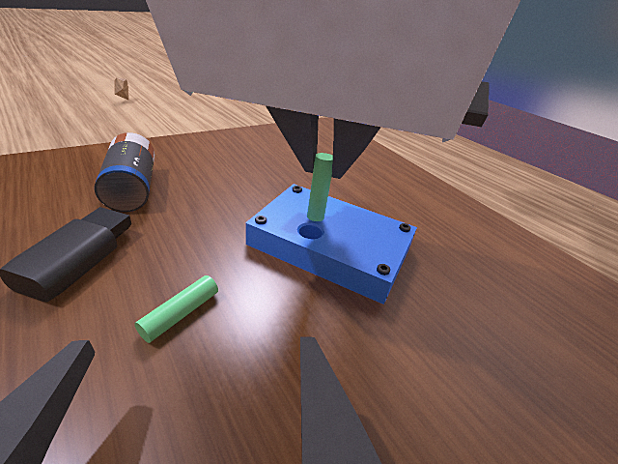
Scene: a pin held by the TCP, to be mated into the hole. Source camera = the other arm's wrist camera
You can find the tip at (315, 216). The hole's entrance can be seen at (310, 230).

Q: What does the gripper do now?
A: Swing the pin's top 4° toward the viewer, pivoting on its tip. Shift the pin 1.5 mm to the left and 9.3 mm toward the viewer. Then guide it straight in.
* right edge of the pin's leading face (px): (324, 218)
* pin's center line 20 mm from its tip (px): (321, 181)
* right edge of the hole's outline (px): (322, 232)
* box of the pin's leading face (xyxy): [306, 212, 324, 221]
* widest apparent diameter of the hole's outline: 23 px
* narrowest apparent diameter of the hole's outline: 14 px
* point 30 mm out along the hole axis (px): (317, 177)
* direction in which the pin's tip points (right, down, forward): [-0.13, 0.83, 0.54]
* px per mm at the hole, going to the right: 2.0
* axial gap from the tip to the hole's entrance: 2.3 mm
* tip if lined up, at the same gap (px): (311, 226)
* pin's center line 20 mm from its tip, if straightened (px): (320, 182)
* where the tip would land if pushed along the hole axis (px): (315, 220)
